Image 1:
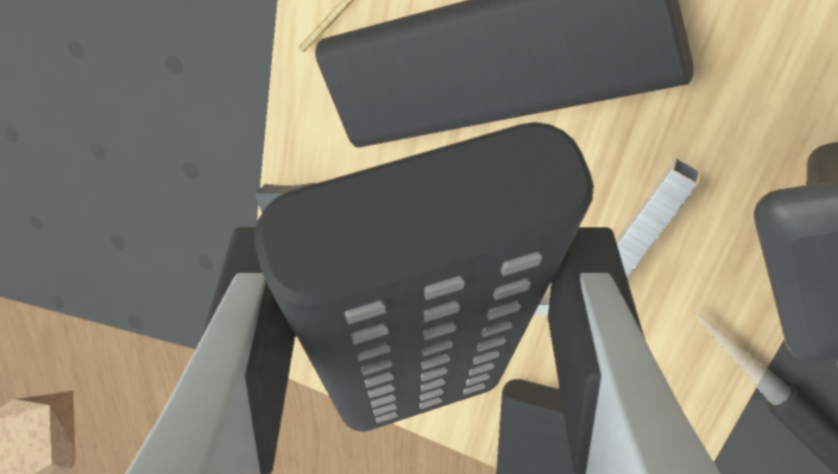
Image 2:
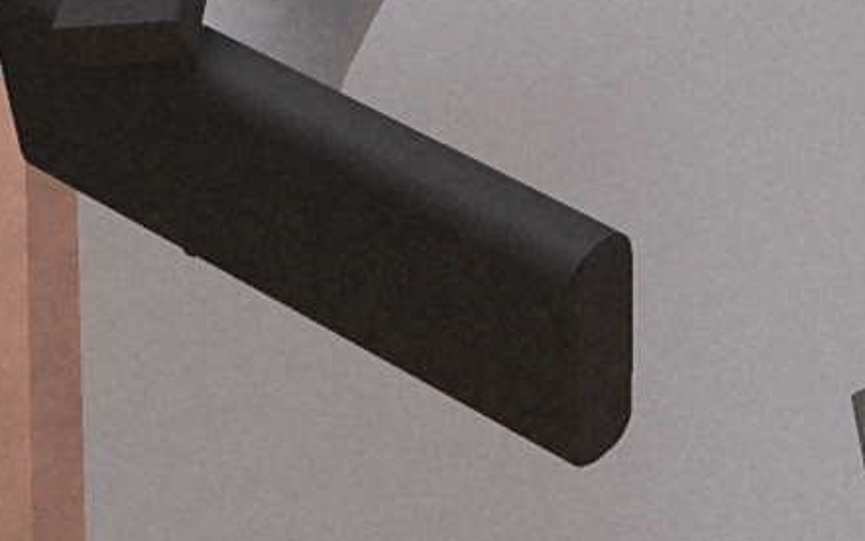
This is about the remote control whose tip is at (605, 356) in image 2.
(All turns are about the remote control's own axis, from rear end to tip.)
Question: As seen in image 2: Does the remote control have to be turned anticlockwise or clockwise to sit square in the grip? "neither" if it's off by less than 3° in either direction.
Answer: Anticlockwise
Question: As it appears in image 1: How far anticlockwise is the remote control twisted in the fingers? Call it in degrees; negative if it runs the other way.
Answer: 18
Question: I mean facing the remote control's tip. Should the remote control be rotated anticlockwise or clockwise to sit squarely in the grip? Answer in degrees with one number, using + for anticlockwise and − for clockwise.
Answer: 18
